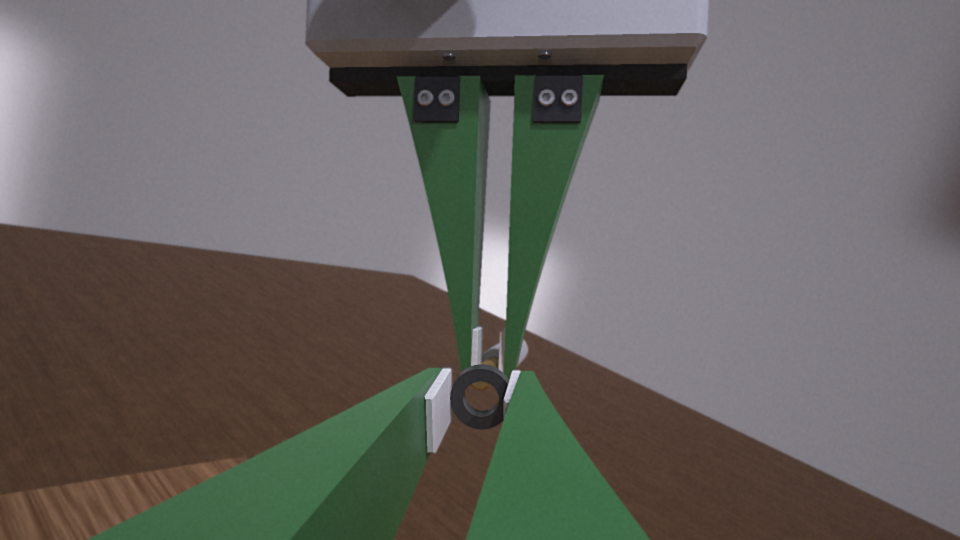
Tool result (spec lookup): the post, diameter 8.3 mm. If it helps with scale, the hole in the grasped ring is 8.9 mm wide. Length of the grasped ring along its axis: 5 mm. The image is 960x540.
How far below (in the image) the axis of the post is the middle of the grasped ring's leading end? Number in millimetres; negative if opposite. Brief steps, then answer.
Leading end at (482, 393), post at (480, 378)
Gap along the axis ≈ 53.1 mm
Pushed straight on, it lands at (504, 370)
Its miss has a component of 8.6 px up in the image
Scale that way ≈ 2.93 px/mm
Offset = 8.6 / 2.93 = 2.9 mm
=> -2.9

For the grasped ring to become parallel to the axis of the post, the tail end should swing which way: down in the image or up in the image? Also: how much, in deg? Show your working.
Leading end at (482, 393)
10 mm back along its center line: (479, 405)
If it were straight, that would be at (476, 399)
The difference has a component of 5.7 px down in the image
At about 4.25 px/mm, that's 5.7 / 4.25 = 1.3 mm
Its tail end leans asin(1.3 / 10) = 7° that way, so its leading end points up in the image
=> Up, 7 degrees

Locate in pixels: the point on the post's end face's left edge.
(470, 378)

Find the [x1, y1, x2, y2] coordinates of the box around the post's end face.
[470, 368, 489, 388]

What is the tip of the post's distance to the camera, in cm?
20.8 cm

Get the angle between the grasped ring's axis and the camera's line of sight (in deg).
17 degrees

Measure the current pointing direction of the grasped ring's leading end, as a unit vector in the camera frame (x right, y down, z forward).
[0.08, -0.08, 0.99]
